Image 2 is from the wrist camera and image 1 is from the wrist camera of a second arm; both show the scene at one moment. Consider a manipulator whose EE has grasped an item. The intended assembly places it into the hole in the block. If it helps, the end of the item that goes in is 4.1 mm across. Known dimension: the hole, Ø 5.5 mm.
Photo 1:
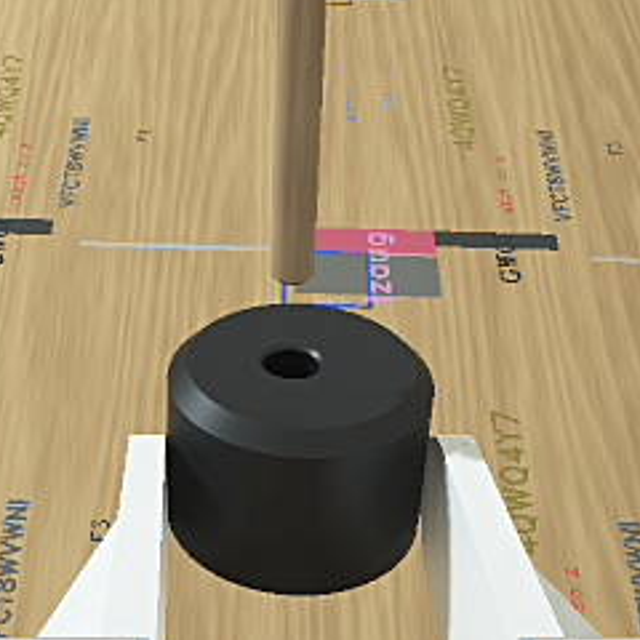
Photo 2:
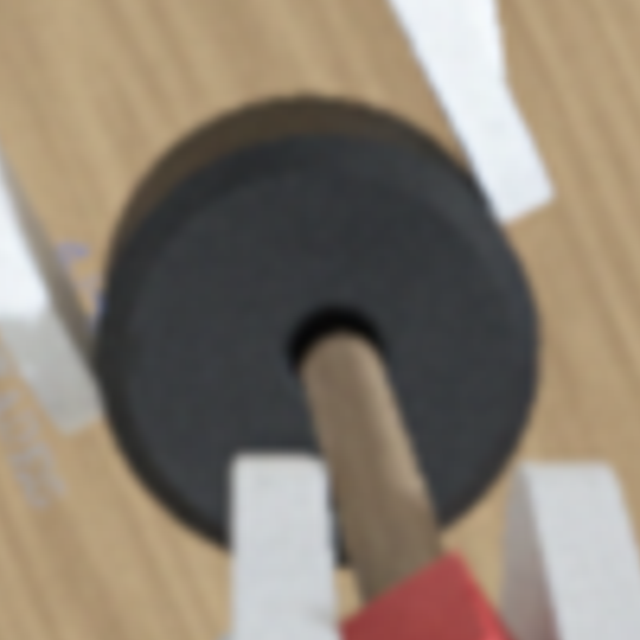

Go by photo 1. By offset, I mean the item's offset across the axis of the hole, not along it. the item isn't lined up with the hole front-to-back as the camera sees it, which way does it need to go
back, away from the camera
